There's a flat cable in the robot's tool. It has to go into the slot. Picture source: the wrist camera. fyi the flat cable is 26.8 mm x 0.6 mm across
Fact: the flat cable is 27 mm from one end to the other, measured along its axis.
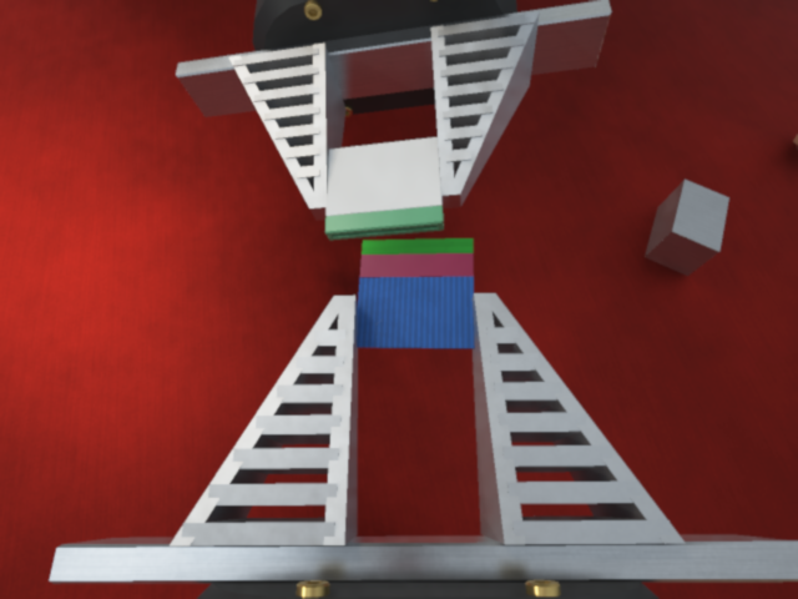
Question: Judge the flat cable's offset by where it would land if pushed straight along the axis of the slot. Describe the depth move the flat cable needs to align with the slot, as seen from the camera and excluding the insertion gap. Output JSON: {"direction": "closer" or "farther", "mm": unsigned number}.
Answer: {"direction": "farther", "mm": 4.8}
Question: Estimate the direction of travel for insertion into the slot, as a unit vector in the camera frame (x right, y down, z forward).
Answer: [-0.01, -0.92, 0.39]
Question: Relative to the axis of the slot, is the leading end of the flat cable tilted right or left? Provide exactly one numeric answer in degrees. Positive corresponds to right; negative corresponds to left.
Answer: 3
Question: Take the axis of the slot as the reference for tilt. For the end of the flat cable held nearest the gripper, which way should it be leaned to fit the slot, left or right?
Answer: right
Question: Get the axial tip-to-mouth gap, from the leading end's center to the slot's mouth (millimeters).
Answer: 5.3
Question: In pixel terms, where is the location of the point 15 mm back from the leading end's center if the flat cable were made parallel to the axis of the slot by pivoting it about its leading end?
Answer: [418, 296]
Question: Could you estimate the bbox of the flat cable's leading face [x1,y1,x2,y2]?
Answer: [364, 238, 470, 241]
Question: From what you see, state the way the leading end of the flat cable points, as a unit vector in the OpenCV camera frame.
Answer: [0.05, -0.93, 0.38]
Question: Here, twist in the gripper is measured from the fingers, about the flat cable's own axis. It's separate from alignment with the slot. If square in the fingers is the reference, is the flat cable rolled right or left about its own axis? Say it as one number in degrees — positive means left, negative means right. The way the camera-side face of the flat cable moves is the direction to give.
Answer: 6
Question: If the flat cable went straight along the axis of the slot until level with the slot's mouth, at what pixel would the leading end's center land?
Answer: [416, 221]
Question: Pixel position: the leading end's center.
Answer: [417, 239]
